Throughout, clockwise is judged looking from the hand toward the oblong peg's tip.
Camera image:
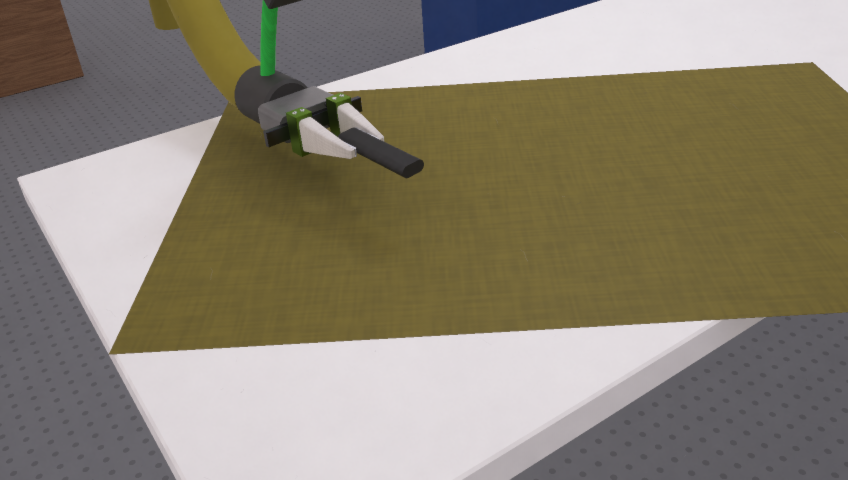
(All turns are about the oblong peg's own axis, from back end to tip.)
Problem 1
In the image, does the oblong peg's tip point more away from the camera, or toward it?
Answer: Toward
